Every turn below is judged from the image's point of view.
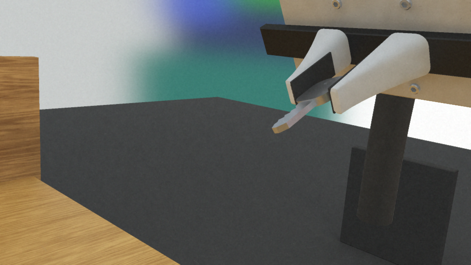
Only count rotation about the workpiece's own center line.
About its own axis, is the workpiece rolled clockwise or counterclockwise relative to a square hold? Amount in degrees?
19° counterclockwise
